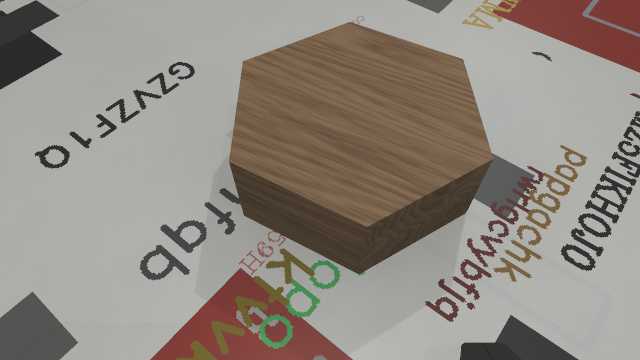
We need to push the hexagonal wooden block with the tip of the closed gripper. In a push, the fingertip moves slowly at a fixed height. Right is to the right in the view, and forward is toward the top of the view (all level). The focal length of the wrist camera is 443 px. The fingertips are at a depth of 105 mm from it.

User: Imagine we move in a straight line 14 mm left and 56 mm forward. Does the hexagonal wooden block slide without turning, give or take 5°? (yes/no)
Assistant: no

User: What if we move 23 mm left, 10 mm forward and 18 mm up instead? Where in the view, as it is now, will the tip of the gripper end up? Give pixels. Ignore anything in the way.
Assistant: [387, 281]
